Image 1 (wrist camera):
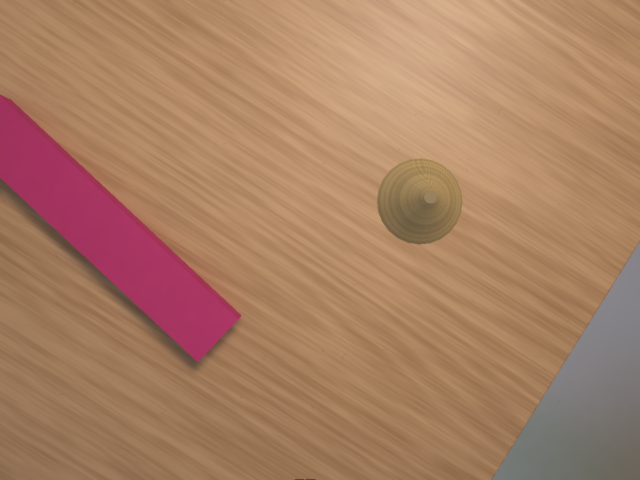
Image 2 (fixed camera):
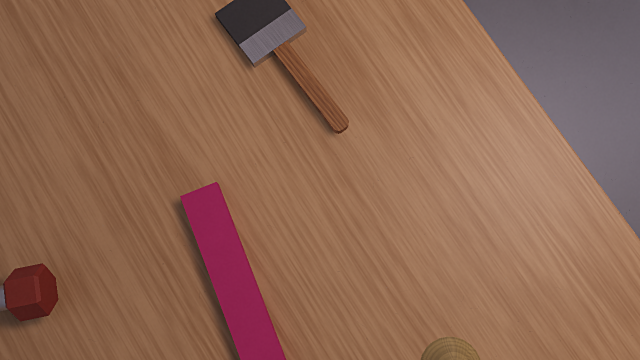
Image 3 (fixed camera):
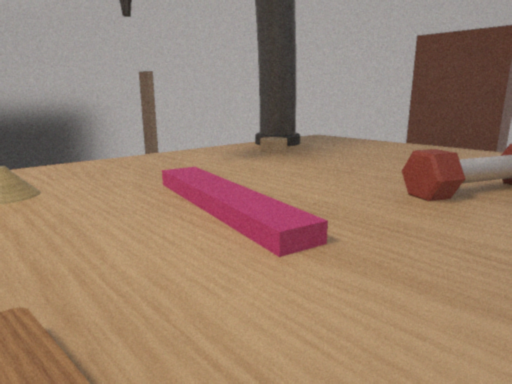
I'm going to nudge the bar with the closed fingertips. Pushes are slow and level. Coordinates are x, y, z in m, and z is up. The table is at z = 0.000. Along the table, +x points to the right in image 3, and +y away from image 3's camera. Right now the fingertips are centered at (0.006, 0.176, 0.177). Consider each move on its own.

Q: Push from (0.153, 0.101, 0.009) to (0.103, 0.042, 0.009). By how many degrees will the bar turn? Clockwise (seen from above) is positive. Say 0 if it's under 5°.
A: -13

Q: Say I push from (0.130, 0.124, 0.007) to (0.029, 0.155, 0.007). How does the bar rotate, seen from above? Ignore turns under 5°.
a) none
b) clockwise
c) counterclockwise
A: c

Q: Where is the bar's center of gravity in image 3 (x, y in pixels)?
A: (224, 198)

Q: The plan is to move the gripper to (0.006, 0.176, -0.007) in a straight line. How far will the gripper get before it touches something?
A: About 0.178 m

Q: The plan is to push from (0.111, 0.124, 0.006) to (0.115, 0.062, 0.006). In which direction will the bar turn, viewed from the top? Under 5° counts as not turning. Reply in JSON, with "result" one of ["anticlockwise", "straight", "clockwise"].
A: {"result": "anticlockwise"}

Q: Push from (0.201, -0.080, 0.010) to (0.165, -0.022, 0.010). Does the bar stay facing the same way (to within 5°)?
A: Yes

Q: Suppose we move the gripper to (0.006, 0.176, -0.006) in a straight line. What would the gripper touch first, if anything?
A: The table

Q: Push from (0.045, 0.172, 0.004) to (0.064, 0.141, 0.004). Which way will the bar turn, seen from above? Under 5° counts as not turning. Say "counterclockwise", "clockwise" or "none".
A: none
